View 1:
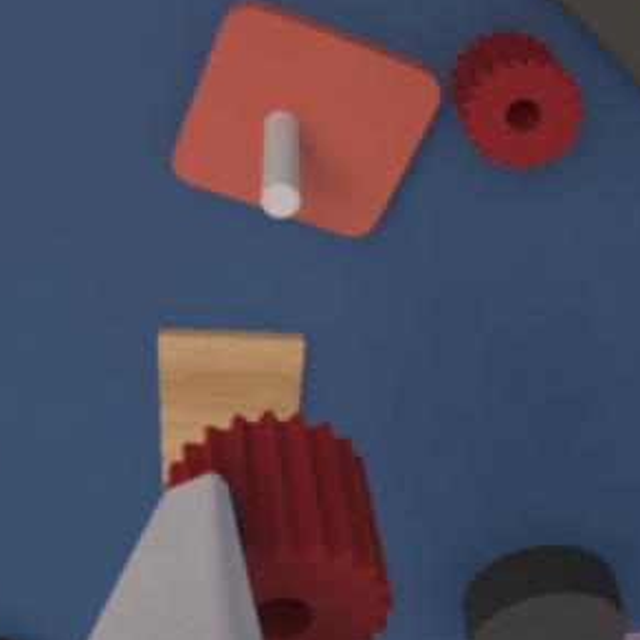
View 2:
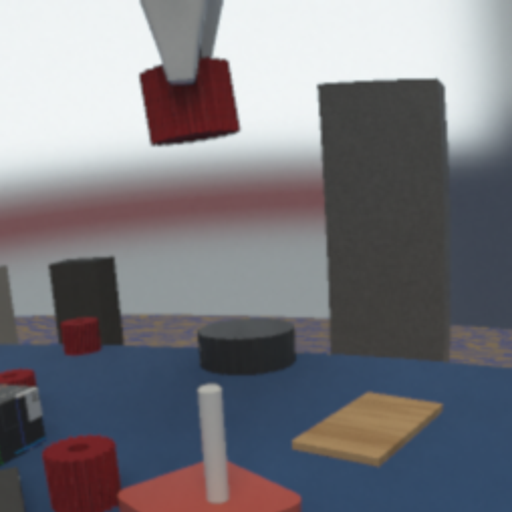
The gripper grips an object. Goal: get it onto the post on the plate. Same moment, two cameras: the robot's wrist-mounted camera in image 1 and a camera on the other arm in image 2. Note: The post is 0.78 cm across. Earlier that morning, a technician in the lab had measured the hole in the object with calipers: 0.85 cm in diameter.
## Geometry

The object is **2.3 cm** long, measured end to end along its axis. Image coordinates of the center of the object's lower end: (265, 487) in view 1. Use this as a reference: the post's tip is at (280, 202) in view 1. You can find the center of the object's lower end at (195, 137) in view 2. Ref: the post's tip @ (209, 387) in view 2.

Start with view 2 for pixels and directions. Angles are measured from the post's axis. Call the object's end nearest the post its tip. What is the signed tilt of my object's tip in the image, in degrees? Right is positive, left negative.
4°
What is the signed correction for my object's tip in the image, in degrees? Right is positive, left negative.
-4°
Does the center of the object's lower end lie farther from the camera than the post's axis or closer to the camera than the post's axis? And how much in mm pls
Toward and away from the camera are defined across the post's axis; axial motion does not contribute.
0 mm
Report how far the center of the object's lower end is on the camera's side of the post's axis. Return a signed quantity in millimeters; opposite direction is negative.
0
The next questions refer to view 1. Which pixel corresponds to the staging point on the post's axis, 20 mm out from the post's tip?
(280, 252)
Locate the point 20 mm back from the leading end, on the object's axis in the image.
(278, 601)
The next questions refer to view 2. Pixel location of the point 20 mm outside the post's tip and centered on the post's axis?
(204, 328)
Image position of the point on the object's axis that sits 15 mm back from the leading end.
(187, 92)
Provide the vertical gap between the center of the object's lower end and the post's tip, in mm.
81 mm
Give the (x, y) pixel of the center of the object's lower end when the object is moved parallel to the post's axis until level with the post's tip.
(216, 387)
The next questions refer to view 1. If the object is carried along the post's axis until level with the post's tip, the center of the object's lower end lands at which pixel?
(271, 207)
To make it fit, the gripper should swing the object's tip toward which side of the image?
Right
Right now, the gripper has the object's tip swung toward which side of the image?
Left
